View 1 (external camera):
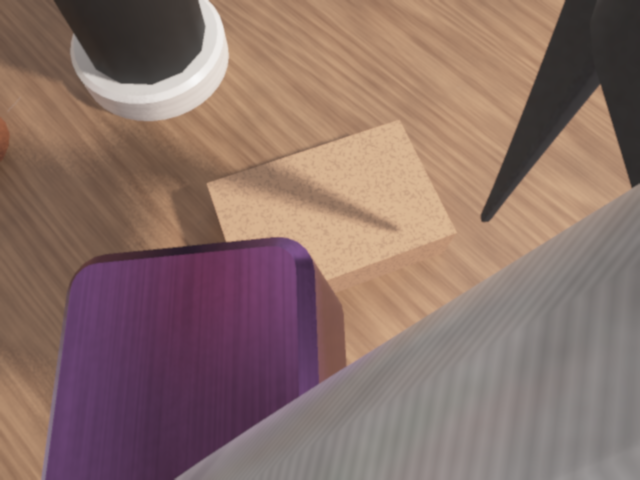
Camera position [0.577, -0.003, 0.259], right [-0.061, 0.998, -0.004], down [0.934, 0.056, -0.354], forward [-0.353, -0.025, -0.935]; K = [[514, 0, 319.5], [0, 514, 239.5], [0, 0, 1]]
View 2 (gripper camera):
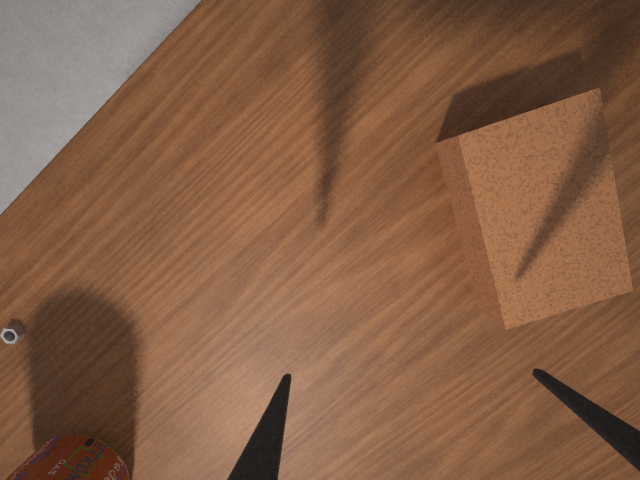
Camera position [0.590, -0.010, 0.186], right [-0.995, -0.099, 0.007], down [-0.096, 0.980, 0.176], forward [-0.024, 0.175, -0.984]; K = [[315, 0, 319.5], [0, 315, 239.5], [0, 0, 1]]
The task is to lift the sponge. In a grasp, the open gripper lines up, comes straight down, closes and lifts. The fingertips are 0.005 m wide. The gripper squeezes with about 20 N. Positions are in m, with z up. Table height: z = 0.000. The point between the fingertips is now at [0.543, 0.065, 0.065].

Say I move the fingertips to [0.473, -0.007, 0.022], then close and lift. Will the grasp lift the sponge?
Yes

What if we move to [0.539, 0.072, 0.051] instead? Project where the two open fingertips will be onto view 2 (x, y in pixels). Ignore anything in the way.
[300, 372] and [517, 368]

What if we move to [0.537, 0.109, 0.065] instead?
[295, 466] and [523, 462]

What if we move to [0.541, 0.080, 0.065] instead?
[291, 410] and [528, 405]

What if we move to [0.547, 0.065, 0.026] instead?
[289, 333] and [477, 329]

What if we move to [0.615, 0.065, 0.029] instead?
[161, 323] and [354, 320]

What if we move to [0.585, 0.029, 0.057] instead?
[199, 280] and [440, 275]
